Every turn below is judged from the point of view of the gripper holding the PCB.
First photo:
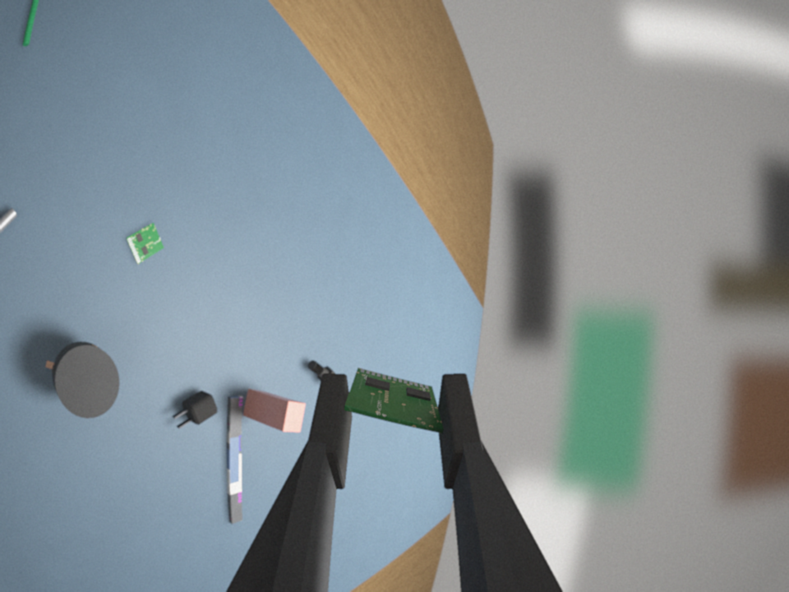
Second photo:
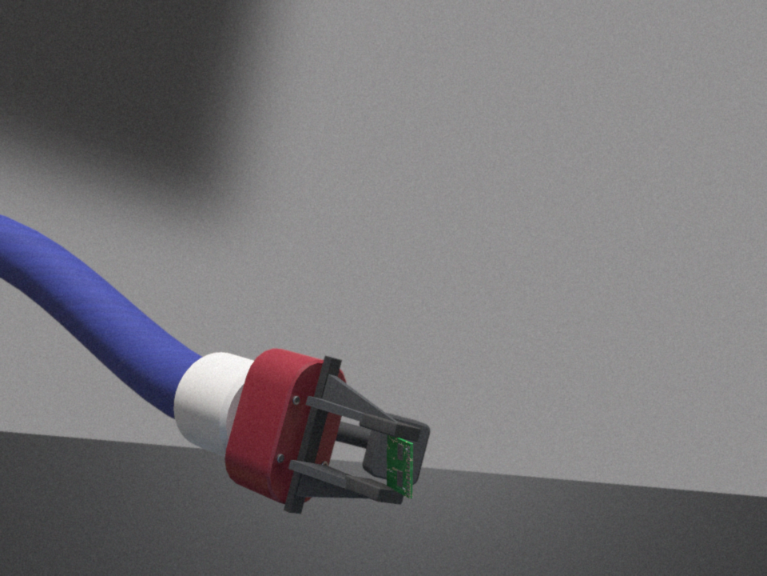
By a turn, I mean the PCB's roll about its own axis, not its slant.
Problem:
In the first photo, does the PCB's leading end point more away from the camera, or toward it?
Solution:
away
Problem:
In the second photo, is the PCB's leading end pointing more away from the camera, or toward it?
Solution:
toward
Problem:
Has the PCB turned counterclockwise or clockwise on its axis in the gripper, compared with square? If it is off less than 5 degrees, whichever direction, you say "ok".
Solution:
clockwise
